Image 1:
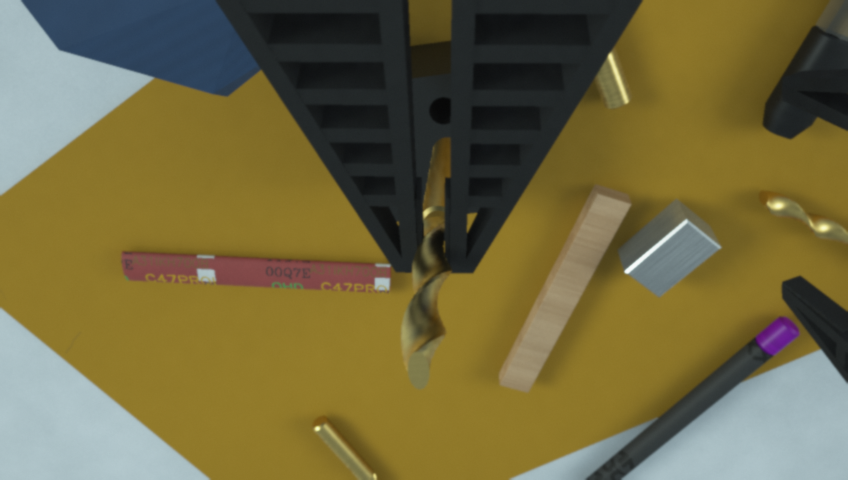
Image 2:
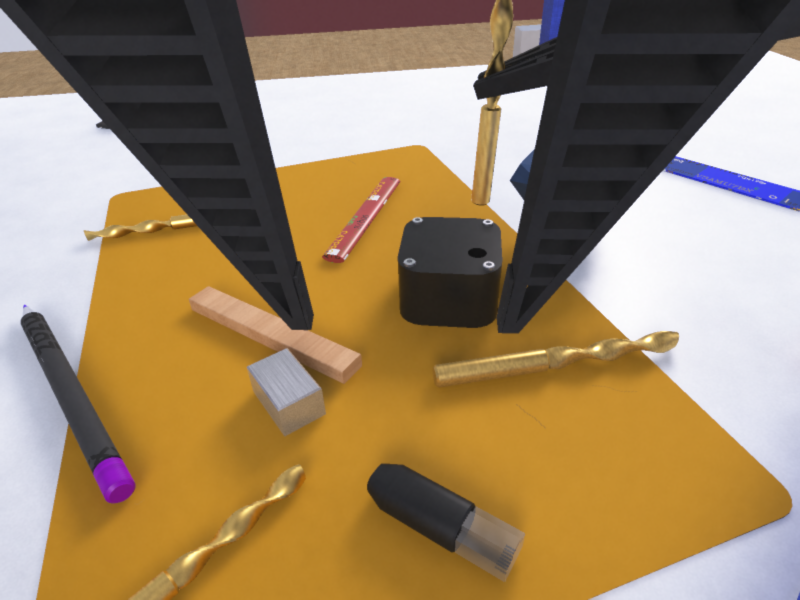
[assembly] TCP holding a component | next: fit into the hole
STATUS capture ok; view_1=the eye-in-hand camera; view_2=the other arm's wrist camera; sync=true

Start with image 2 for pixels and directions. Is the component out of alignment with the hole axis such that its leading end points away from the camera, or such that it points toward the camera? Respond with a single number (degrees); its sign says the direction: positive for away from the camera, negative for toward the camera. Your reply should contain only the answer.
-2

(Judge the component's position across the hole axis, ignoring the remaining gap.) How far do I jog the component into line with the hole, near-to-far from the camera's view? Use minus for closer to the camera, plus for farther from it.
+1.5 mm

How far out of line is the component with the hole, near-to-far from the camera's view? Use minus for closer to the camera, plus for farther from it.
-1.5 mm

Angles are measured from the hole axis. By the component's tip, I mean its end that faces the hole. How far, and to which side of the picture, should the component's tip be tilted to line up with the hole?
3° to the right
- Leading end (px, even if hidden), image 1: (447, 150)
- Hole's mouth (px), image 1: (443, 110)
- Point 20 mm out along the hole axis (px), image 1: (442, 143)
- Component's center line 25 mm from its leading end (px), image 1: (441, 198)
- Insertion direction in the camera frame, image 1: [0.04, -0.53, 0.85]
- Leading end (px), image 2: (480, 202)
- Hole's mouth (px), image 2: (477, 252)
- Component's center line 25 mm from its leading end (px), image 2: (487, 137)
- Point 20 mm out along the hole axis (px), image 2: (480, 209)
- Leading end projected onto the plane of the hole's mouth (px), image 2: (476, 254)
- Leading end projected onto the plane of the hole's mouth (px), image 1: (449, 110)

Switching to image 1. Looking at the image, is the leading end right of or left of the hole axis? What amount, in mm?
1.5 mm right

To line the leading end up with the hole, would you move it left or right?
Left
